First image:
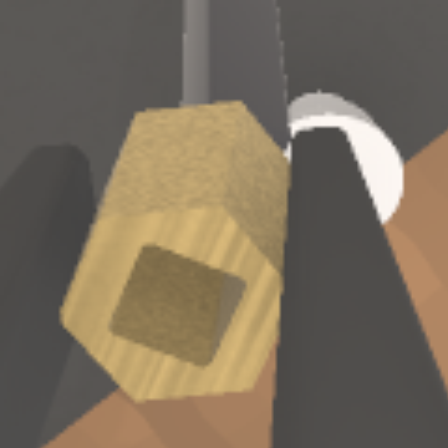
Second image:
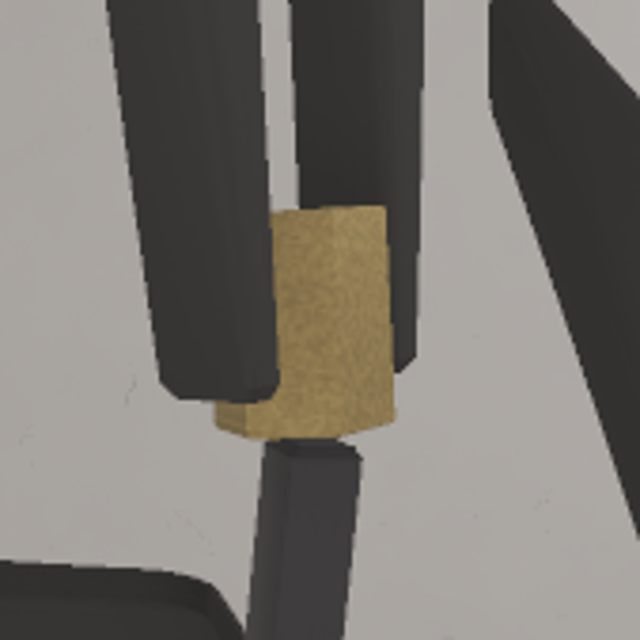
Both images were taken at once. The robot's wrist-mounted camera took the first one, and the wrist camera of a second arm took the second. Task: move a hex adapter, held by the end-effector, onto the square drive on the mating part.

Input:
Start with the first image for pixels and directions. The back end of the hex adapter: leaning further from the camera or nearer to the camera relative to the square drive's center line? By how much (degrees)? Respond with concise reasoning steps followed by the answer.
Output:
Leading end at (202, 187)
20 mm back along its center line: (183, 276)
If it were straight, that would be at (202, 297)
The difference has a component of 20.2 px nearer to the camera
At about 8.89 px/mm, that's 20.2 / 8.89 = 2.3 mm
Its back end leans asin(2.3 / 20) = 7° that way, so its leading end points further from the camera
=> 7 degrees nearer
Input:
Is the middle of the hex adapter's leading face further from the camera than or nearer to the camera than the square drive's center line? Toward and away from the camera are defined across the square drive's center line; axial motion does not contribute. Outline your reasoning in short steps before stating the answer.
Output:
The first image: leading end at (202, 187), square drive at (235, 163)
The second image: leading end at (304, 426), square drive at (313, 439)
Let g be the gap along the axis, d the offset away from the first image's camera, and s the offset to the right in the first image
s ≈ -3.6 mm
In the first image it looks 2.4 mm out along the axis: 0.5 g + 0.87 d + 0.02 s = 2.4
In the second image it looks 1.5 mm out along the axis: 0.98 g - 0.12 d + 0.13 s = 1.5
Solving: g = 2.2 mm, d = 1.6 mm
=> further
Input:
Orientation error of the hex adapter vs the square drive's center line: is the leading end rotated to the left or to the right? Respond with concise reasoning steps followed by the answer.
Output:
Leading end at (202, 187)
20 mm back along its center line: (183, 276)
If it were straight, that would be at (202, 297)
The difference has a component of 18.3 px to the left
At about 10.83 px/mm, that's 18.3 / 10.83 = 1.7 mm
Its back end leans asin(1.7 / 20) = 5° that way, so its leading end points to the right
=> right
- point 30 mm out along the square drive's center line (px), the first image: (242, 332)
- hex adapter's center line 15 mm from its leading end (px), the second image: (298, 300)
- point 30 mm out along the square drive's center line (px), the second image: (336, 193)
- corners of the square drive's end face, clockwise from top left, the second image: (271, 433), (329, 434), (356, 446), (296, 446)
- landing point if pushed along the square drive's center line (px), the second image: (302, 444)
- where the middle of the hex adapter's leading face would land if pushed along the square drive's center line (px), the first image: (202, 177)
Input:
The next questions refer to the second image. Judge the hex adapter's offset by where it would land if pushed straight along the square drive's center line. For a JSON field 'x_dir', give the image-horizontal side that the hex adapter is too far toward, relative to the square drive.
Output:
left
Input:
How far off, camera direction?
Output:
3.7 mm too close to the camera.
